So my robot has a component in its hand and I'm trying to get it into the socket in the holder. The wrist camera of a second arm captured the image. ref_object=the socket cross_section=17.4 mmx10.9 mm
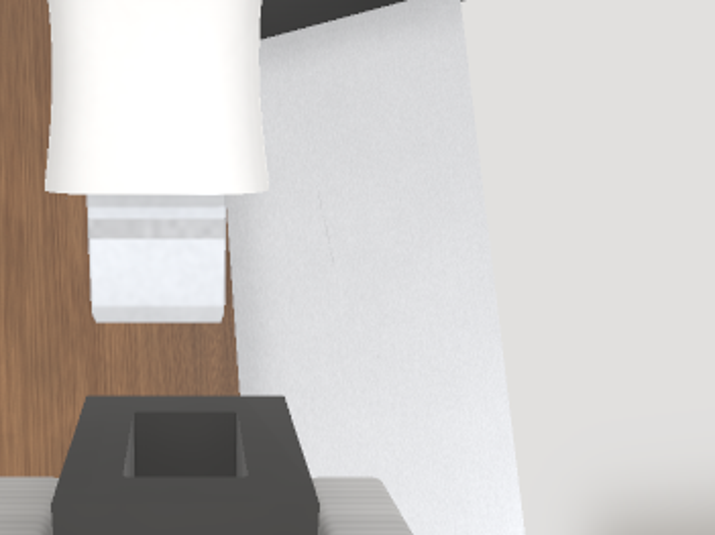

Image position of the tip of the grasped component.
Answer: (160, 301)
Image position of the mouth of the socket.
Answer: (185, 441)
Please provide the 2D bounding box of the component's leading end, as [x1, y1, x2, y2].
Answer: [95, 283, 220, 322]
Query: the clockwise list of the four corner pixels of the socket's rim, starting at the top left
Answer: (133, 411), (237, 411), (248, 477), (122, 477)
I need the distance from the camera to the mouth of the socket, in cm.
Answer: 8.5 cm
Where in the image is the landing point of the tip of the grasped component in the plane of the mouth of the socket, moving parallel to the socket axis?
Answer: (162, 451)
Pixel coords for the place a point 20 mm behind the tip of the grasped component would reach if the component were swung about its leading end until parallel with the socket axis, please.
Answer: (157, 44)
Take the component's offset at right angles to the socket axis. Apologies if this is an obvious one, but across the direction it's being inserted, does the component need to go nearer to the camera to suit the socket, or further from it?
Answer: further
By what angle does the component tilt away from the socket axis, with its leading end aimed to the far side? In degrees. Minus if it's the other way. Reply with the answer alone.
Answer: 0
